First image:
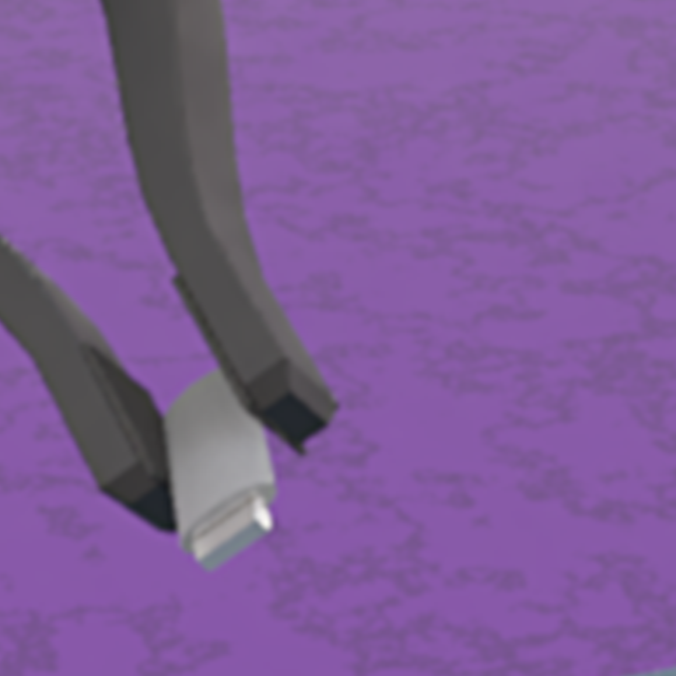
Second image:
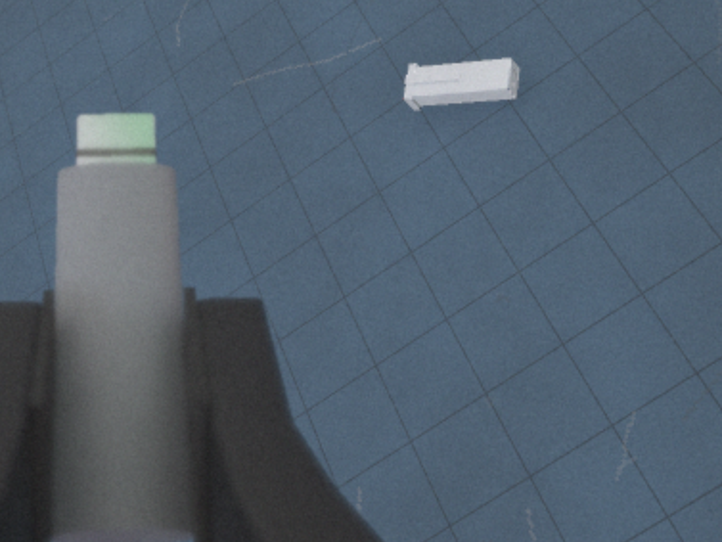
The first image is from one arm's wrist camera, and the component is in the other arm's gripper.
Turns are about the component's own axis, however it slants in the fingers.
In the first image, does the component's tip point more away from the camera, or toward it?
Toward
